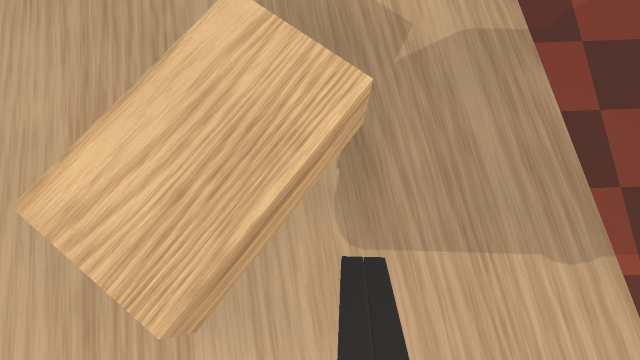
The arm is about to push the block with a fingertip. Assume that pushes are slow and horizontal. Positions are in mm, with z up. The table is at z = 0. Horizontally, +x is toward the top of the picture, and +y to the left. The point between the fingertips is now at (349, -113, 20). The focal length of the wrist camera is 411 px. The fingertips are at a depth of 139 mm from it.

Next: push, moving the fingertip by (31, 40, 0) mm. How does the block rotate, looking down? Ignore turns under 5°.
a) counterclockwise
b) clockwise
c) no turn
c

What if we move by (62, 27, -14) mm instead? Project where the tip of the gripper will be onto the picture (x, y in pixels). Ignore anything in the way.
(289, 120)

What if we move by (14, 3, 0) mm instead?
(351, 229)

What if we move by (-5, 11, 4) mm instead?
(328, 283)
